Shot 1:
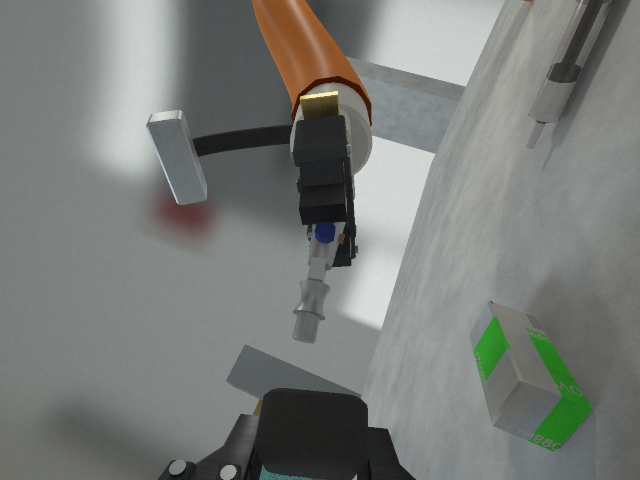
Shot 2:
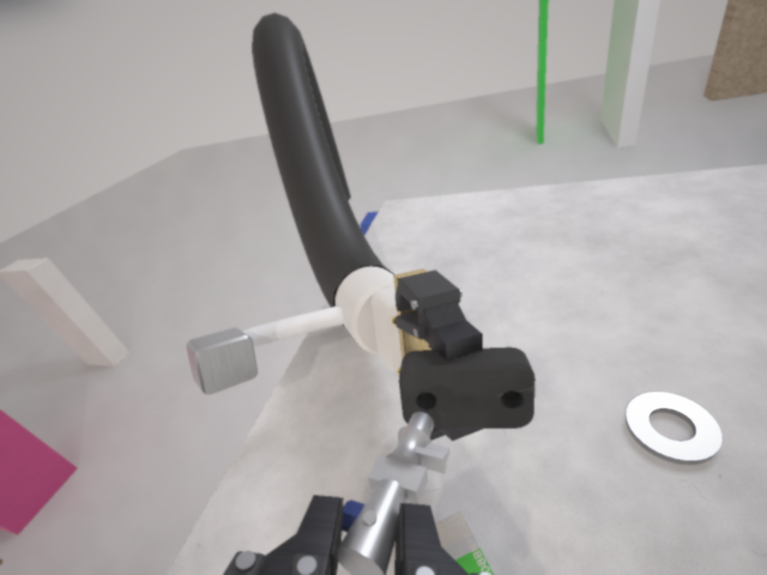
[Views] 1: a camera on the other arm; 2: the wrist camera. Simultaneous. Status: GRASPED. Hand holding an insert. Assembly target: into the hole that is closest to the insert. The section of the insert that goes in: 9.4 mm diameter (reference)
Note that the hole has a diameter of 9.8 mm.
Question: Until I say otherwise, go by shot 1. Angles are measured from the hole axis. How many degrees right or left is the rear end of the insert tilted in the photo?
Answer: 5.7° right.

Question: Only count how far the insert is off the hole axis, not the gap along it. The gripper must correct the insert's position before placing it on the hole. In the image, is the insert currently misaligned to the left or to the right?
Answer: To the left

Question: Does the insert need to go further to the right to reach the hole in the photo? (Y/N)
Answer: Y

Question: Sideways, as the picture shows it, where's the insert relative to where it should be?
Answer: Too far left

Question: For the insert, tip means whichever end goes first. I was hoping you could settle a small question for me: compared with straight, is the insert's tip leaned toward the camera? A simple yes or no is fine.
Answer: No
